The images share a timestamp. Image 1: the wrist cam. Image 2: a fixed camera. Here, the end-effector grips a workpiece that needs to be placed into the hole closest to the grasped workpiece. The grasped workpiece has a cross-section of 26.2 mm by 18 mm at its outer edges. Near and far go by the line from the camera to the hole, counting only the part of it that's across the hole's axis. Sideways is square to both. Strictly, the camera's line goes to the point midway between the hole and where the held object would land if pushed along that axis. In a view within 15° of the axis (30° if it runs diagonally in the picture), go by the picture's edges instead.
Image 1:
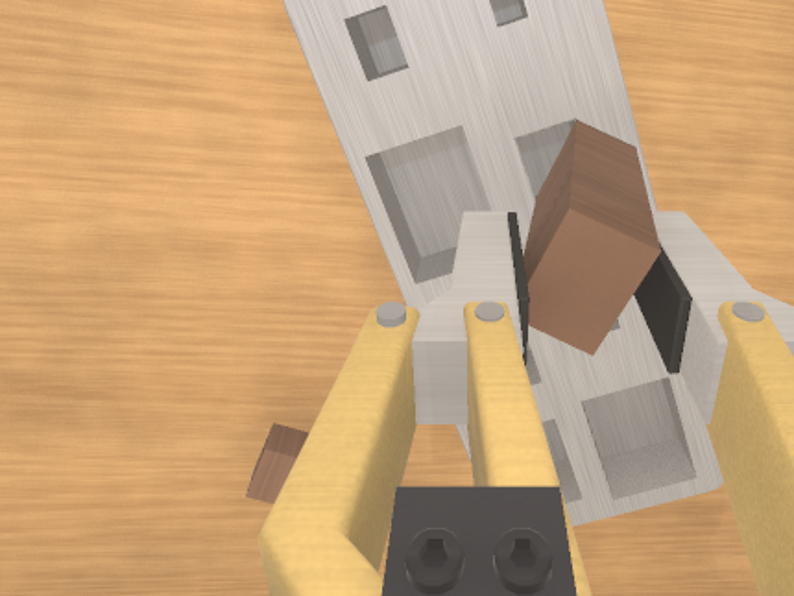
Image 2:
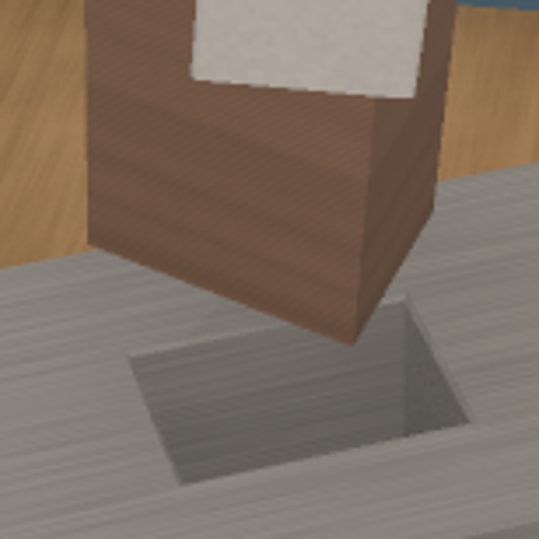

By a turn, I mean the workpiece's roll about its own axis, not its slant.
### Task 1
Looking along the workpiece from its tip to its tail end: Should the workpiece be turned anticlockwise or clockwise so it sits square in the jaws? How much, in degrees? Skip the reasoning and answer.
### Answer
22.9 degrees clockwise
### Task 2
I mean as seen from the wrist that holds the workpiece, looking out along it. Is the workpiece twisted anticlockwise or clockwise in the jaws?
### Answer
Clockwise
